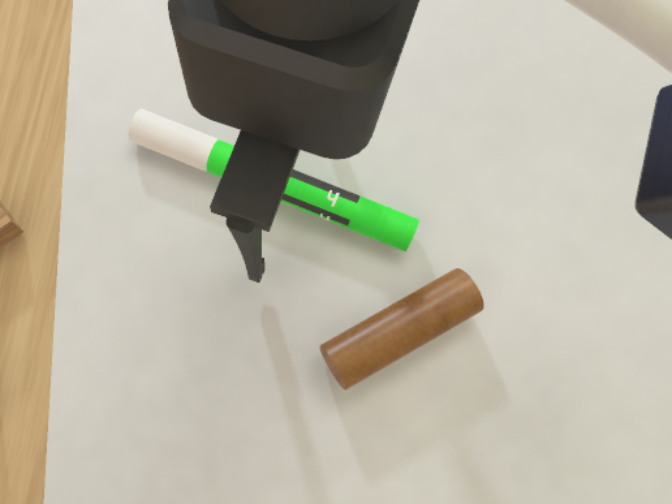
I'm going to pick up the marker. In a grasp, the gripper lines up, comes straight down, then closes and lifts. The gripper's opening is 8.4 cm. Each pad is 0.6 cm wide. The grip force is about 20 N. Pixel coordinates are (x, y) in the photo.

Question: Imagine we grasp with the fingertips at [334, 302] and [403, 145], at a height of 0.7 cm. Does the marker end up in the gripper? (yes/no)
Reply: yes
